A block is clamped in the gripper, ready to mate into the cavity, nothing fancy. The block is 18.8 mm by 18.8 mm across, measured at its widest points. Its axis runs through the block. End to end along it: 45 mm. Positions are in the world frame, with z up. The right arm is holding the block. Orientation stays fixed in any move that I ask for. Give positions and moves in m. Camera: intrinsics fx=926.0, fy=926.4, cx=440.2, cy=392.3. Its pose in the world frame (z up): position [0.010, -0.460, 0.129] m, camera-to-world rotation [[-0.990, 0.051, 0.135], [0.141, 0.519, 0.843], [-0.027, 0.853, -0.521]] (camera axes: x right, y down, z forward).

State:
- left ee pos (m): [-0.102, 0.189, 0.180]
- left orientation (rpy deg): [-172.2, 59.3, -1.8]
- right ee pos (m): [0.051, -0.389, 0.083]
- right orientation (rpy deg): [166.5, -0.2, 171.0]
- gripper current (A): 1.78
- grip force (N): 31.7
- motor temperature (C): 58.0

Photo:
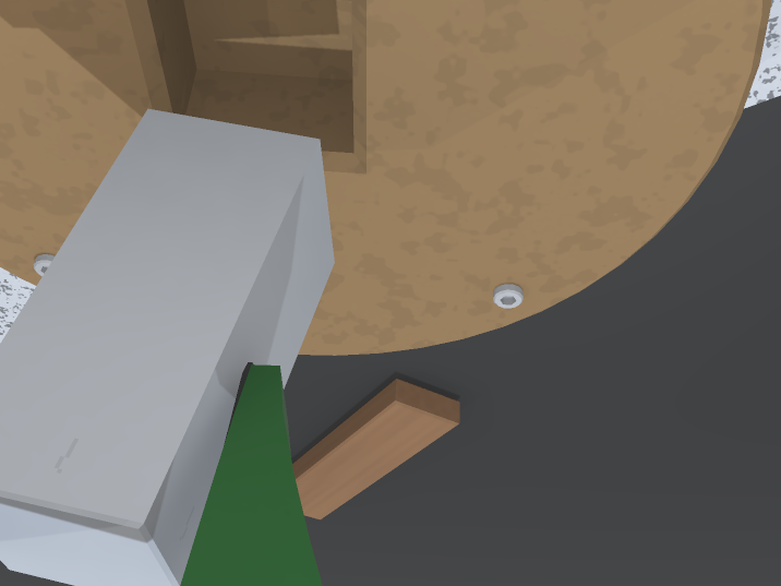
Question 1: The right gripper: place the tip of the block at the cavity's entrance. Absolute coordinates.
[0.050, -0.394, 0.072]
